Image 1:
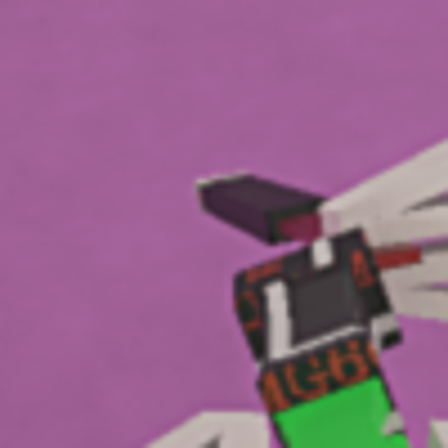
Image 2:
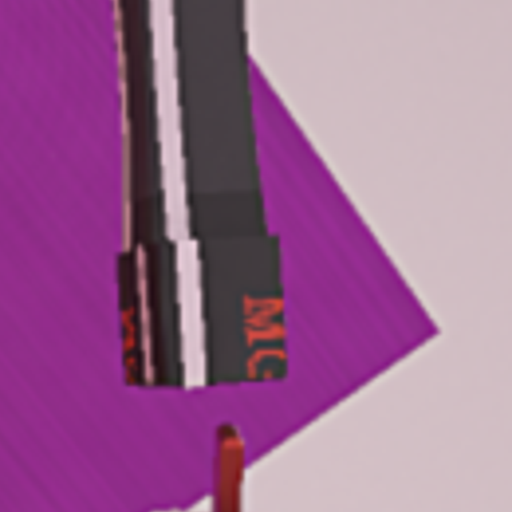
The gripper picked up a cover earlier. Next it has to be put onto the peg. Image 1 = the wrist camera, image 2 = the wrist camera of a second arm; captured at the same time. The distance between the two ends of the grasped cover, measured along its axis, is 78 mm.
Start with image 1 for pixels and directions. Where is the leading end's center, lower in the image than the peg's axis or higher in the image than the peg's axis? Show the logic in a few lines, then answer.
Leading end at (313, 294), peg at (395, 260)
Gap along the axis ≈ 2.0 mm
Pushed straight on, it lands at (310, 292)
Its miss has a component of 30.2 px toward the bottom of the picture
Scale that way ≈ 8.66 px/mm
Offset = 30.2 / 8.66 = 3.5 mm
Answer: lower

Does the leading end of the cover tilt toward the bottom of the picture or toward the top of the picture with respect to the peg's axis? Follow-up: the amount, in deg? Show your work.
Leading end at (313, 294)
50 mm back along its center line: (335, 434)
If it were straight, that would be at (424, 360)
The difference has a component of 73.3 px toward the bottom of the picture
At about 11.48 px/mm, that's 73.3 / 11.48 = 6.4 mm
Its back end leans asin(6.4 / 50) = 7° that way, so its leading end points toward the top of the picture
Answer: up, 7 deg

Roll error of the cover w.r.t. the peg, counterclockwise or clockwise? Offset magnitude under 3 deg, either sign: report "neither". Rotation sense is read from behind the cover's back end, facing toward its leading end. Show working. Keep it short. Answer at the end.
Across its leading end, its midline runs from (248, 318) to (379, 269)
Matched to the peg, that would run from (244, 305) to (382, 282)
So it's rolled about 12° counterclockwise
Answer: counterclockwise

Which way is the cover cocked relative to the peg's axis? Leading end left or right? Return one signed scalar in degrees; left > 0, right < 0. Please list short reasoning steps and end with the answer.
Leading end at (313, 294)
50 mm back along its center line: (335, 434)
If it were straight, that would be at (424, 360)
The difference has a component of 84.7 px left
At about 11.4 px/mm, that's 84.7 / 11.4 = 7.4 mm
Its back end leans asin(7.4 / 50) = 9° that way, so its leading end points right
Answer: -9
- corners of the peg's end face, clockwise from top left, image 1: (371, 261), (418, 251), (419, 260), (372, 269)
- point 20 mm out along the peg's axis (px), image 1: (441, 278)
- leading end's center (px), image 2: (202, 382)
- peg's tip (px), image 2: (230, 431)
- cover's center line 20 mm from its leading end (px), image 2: (188, 157)
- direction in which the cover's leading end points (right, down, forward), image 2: [0.07, 0.99, 0.13]
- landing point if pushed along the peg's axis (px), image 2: (201, 404)

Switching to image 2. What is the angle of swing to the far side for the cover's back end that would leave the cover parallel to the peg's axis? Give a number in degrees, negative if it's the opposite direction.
-9

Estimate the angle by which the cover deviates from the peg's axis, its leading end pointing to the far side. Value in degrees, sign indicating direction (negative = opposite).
-9

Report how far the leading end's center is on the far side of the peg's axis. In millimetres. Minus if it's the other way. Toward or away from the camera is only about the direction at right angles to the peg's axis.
+10.3

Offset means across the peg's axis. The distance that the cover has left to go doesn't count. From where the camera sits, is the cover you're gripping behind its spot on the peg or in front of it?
Behind
